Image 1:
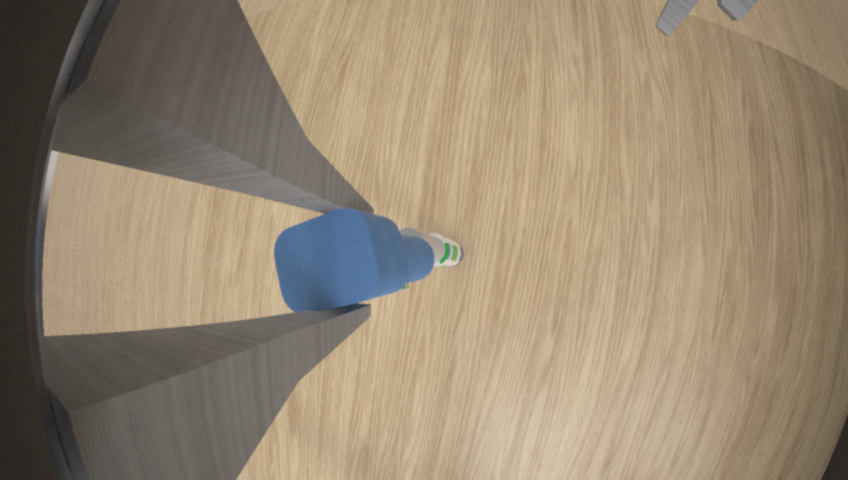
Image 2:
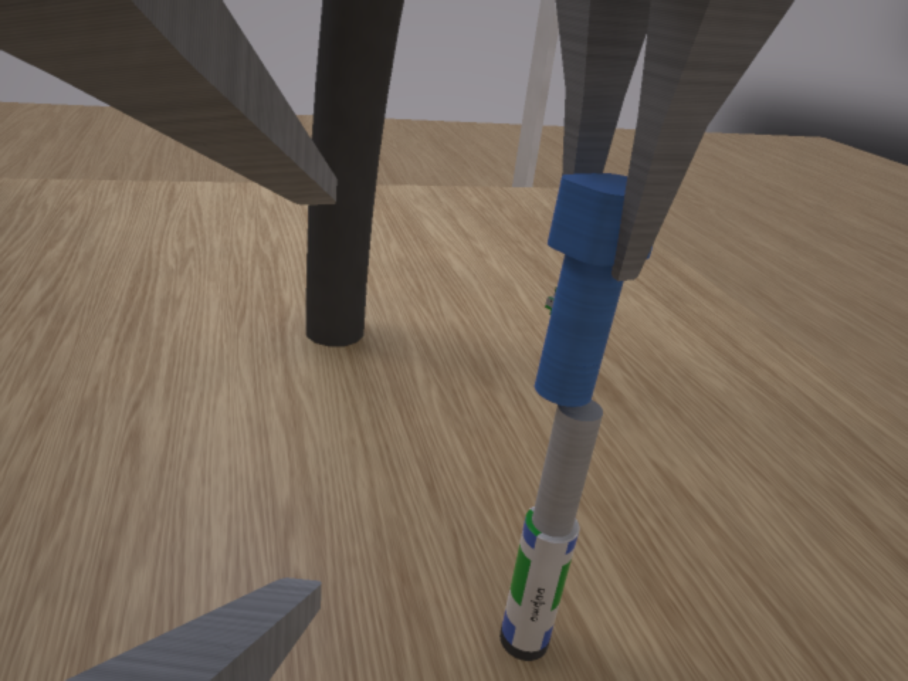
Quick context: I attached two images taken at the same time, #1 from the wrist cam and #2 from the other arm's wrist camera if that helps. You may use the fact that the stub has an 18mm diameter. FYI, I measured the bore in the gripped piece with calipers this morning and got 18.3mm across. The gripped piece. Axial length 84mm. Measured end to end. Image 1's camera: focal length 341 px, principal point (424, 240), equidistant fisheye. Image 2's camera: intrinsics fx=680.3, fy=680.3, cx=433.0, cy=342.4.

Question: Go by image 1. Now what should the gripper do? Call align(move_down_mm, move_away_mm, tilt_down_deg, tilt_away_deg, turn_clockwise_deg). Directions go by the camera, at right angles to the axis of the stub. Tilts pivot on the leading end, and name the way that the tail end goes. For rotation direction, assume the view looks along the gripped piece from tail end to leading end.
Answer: align(-7.2, 5.1, -3, -3, 0)
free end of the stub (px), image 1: (408, 244)
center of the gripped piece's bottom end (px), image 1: (413, 258)
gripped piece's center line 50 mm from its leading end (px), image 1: (371, 260)
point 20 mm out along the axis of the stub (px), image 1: (396, 241)
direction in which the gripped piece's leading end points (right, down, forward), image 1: [0.30, 0.04, 0.95]
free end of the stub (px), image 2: (580, 408)
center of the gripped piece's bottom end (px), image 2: (562, 391)
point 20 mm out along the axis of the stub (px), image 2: (590, 365)
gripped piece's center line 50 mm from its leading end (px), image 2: (592, 275)
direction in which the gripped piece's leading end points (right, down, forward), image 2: [-0.13, 0.89, 0.44]
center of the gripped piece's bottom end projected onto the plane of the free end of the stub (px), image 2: (561, 398)
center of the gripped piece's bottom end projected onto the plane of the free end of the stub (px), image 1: (415, 259)
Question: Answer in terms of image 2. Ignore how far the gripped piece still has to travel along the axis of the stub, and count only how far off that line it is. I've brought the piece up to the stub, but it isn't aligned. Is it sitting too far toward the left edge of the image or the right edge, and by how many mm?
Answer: The left edge, 8.1 mm
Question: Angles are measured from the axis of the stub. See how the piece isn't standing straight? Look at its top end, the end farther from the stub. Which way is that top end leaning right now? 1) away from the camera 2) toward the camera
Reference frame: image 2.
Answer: 1
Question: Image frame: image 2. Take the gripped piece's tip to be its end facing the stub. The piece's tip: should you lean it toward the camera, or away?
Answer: away
